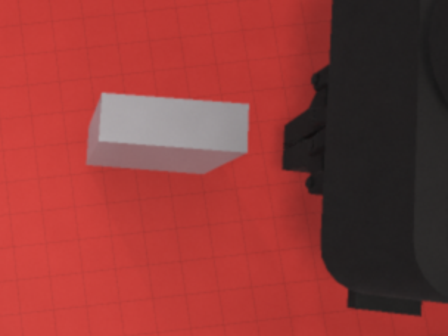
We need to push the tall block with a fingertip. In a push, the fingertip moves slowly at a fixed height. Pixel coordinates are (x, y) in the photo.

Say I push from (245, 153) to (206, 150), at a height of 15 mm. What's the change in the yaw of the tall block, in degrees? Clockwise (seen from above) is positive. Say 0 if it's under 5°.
0
